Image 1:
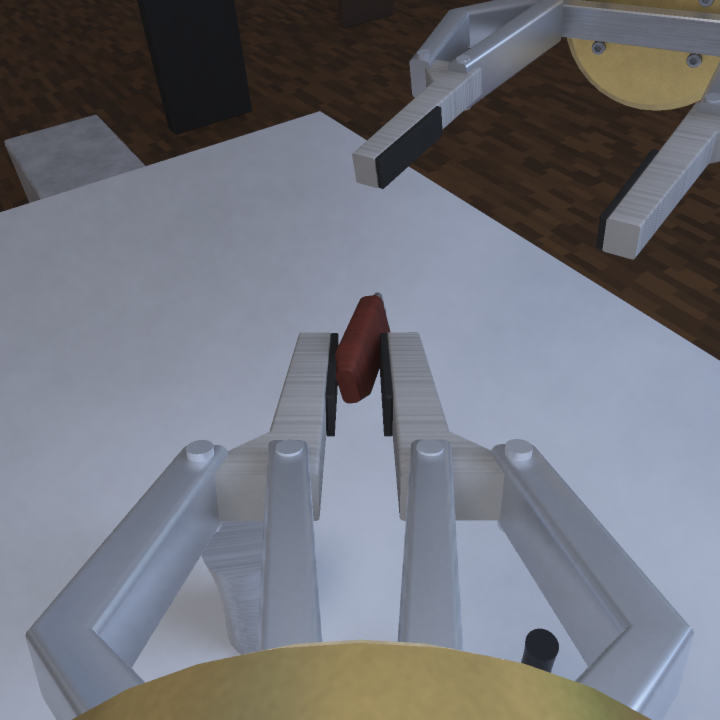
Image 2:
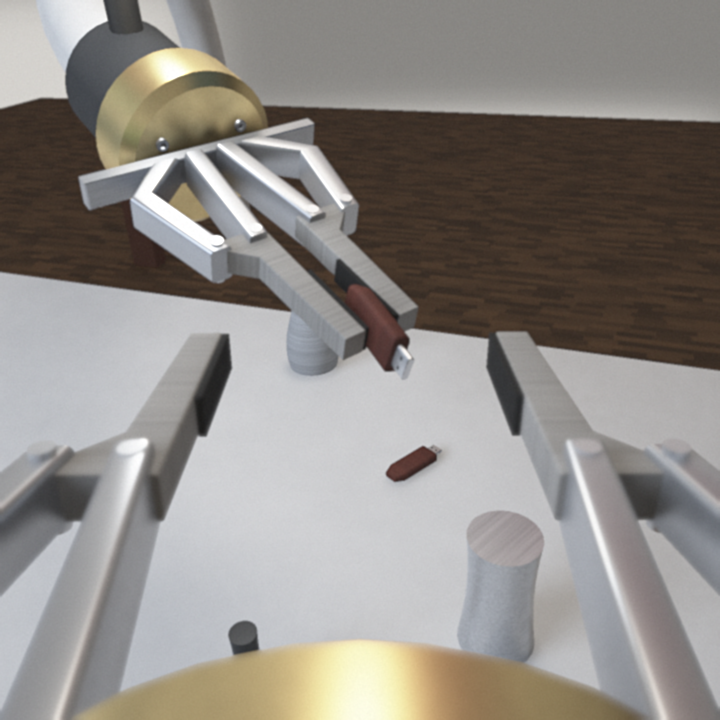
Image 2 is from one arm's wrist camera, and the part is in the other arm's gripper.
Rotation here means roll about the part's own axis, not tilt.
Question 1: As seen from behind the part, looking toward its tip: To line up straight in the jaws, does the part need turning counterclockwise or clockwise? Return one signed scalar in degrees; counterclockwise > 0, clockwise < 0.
-14

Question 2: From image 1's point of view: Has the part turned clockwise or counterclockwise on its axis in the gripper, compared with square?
Counterclockwise

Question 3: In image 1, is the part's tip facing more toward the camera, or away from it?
Away
